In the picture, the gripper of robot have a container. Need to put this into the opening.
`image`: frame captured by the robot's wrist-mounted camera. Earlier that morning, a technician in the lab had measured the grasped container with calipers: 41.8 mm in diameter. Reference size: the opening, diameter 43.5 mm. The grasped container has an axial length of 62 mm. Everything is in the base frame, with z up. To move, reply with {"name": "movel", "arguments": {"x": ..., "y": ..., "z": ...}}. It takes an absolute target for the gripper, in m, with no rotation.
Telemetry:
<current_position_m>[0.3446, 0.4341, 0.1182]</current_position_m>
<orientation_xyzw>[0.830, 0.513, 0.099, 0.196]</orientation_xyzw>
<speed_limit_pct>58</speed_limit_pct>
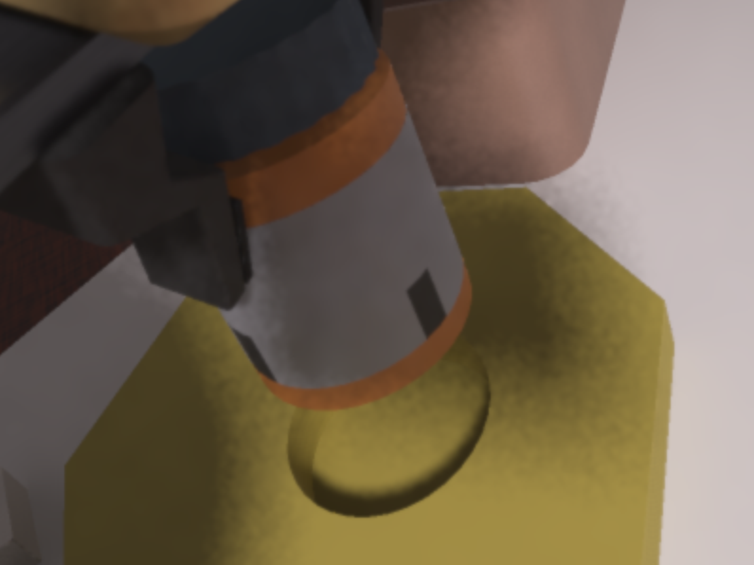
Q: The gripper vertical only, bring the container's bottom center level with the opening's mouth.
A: {"name": "movel", "arguments": {"x": 0.3446, "y": 0.4341, "z": 0.0951}}
